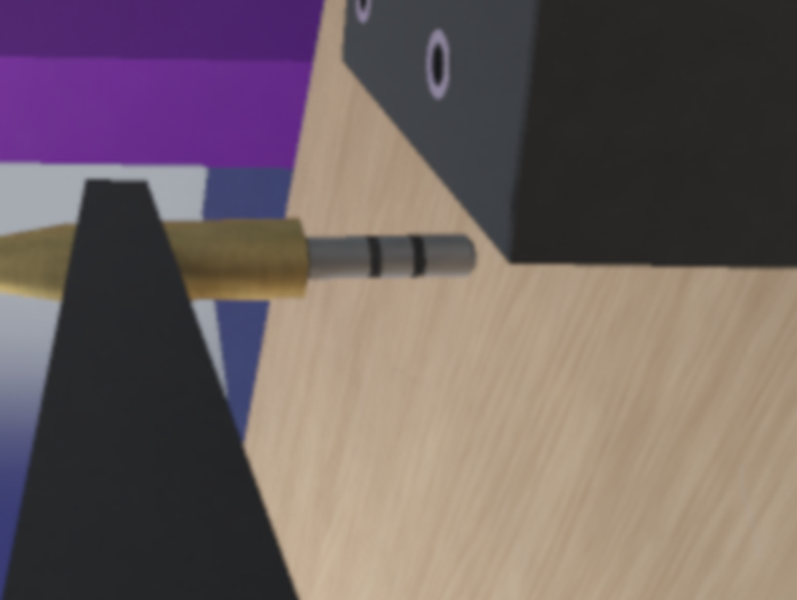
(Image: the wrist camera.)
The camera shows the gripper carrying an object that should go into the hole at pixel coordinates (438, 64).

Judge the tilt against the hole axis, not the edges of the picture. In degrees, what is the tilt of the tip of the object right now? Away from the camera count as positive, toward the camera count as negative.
-2.7°

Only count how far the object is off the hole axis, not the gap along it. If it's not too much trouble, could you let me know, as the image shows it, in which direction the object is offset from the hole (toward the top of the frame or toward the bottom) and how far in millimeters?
Toward the bottom of the frame, 16.8 mm

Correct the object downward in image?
No

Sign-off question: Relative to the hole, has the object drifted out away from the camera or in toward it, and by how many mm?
In toward the camera, 16.7 mm

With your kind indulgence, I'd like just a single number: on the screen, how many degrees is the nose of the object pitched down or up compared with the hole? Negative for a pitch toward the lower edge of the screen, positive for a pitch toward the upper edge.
+2.3°

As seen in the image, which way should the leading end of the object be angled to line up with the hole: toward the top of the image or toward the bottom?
bottom
